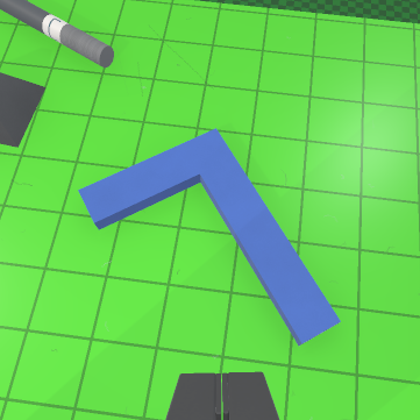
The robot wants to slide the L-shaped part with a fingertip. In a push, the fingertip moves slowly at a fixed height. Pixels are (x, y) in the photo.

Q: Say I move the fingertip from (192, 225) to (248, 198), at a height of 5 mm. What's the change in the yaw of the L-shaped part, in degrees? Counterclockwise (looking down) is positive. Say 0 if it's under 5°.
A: 0
